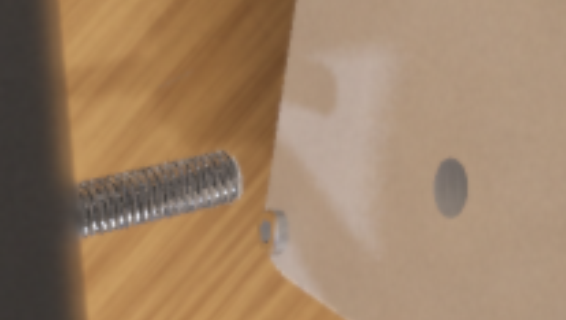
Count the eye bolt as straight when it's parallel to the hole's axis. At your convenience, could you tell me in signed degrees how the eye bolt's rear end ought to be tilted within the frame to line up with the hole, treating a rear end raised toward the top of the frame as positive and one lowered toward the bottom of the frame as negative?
+14°
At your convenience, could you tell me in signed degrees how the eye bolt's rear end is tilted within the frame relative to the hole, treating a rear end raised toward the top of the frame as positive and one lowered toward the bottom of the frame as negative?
-14°
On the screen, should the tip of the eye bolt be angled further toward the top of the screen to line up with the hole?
No
